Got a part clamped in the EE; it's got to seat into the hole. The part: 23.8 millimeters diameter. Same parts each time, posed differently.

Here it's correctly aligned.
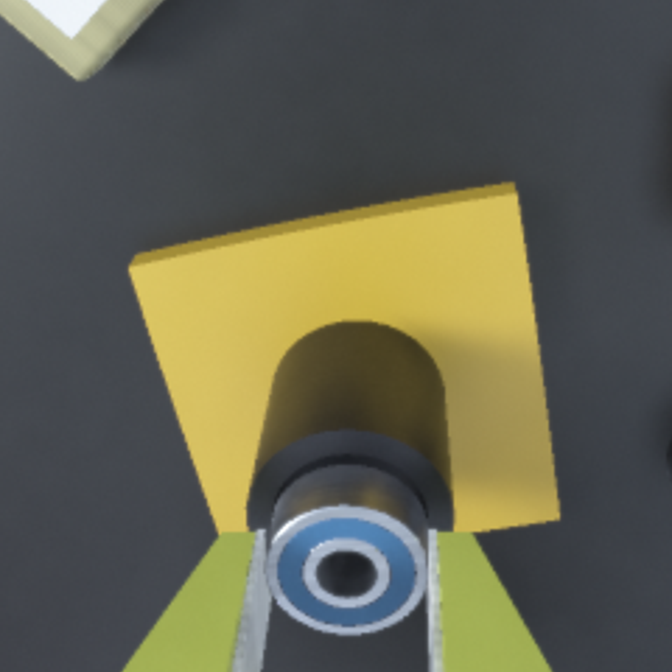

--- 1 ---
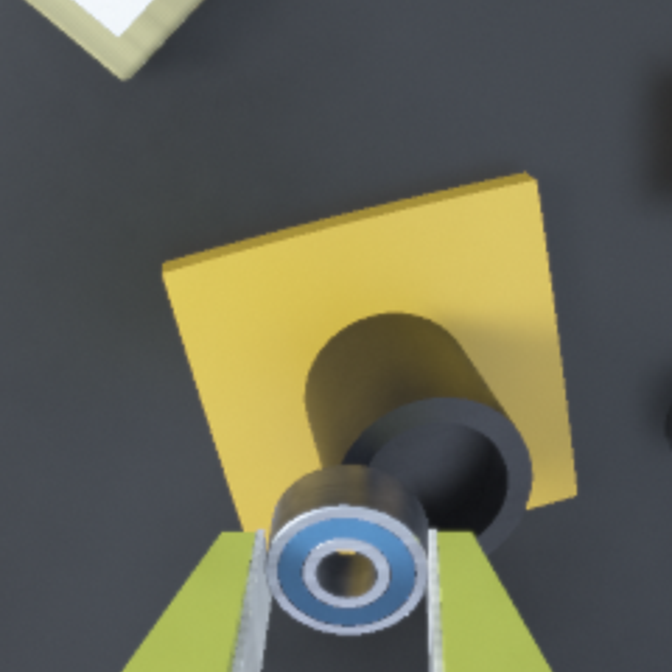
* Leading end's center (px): (349, 530)
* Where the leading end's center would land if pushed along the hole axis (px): (344, 512)
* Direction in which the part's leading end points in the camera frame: [0.00, -0.59, 0.81]

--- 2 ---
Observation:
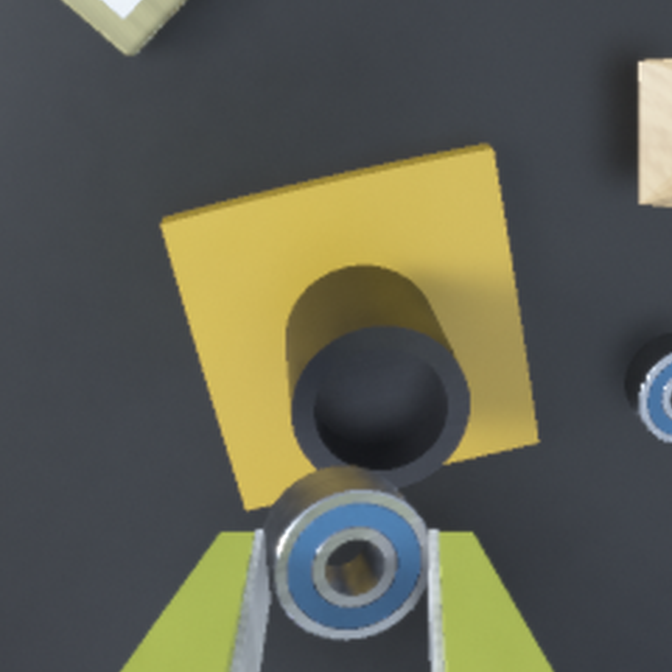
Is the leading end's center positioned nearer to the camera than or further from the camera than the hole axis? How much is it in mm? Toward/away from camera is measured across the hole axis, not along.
Further, 4.5 mm
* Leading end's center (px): (337, 539)
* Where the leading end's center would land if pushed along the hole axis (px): (324, 445)
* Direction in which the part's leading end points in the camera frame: [-0.29, -0.38, 0.88]

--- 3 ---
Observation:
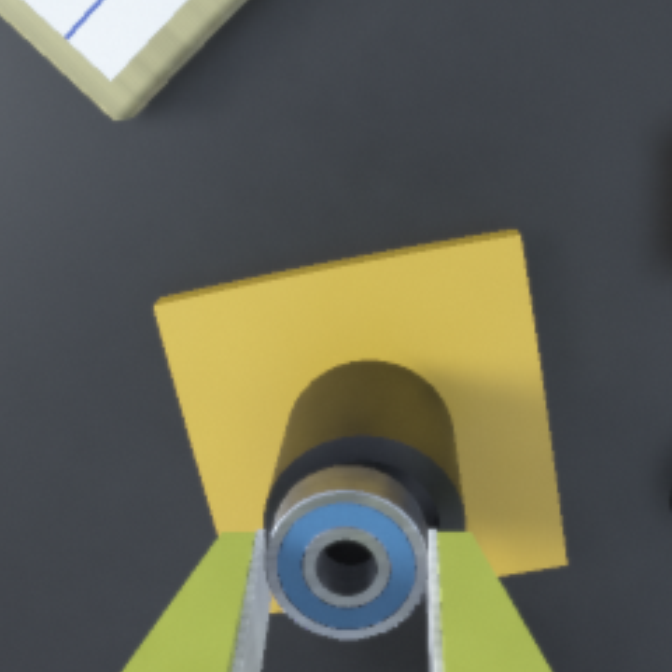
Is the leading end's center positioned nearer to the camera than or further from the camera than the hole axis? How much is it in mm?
Nearer, 1.1 mm
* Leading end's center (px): (349, 538)
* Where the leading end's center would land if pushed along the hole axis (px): (351, 523)
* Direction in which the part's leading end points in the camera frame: [0.01, -0.38, 0.92]

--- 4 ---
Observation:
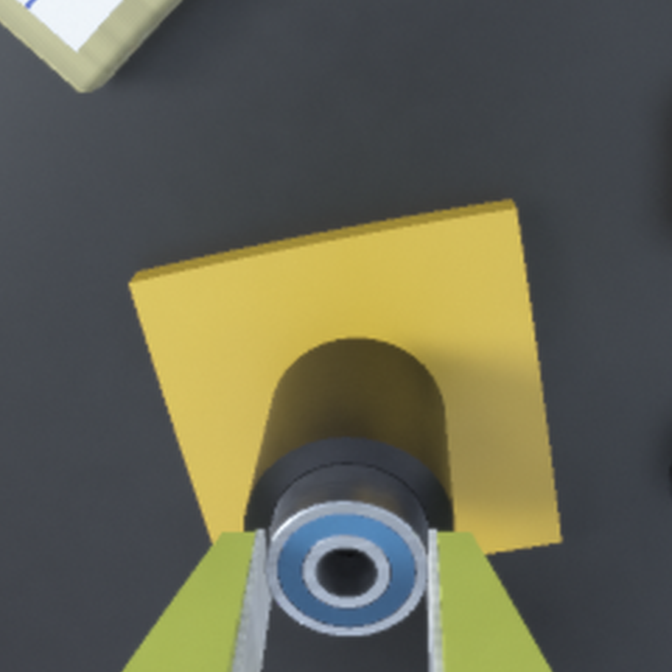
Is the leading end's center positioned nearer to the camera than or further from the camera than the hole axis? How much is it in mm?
Further, 0.1 mm
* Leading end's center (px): (349, 532)
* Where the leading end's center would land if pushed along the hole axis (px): (349, 531)
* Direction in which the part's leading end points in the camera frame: [0.00, -0.54, 0.84]

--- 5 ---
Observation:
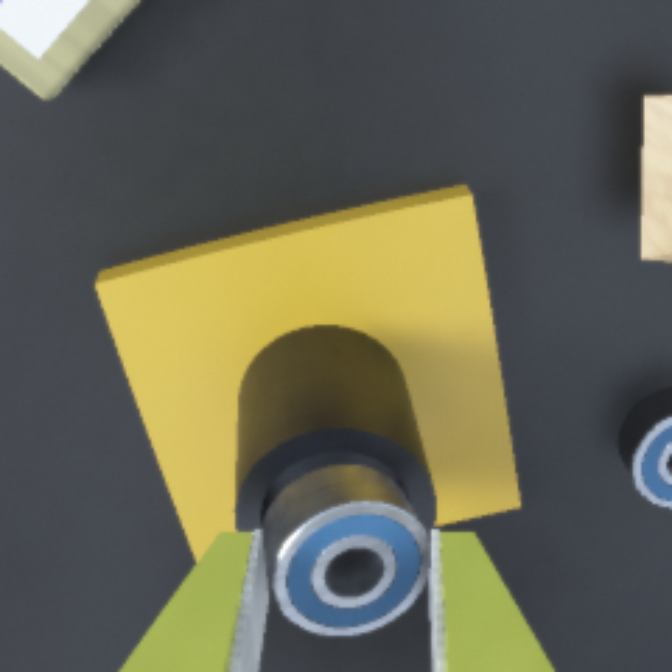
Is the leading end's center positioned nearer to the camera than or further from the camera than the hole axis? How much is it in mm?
Nearer, 2.1 mm
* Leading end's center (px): (336, 532)
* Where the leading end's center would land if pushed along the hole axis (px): (333, 506)
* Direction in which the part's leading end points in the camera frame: [-0.29, -0.54, 0.79]

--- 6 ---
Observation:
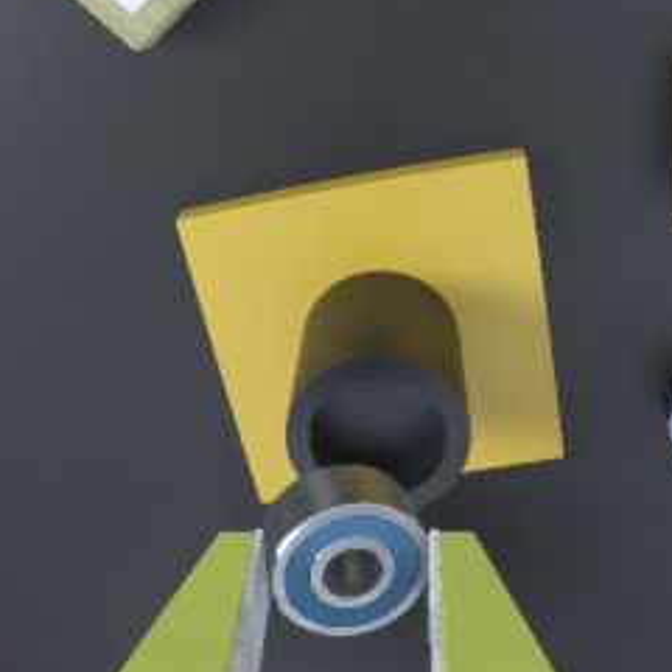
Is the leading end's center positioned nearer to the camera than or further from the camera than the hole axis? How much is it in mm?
Further, 0.5 mm
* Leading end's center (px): (338, 531)
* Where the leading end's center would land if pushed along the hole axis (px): (345, 440)
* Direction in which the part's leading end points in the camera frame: [-0.24, -0.56, 0.79]
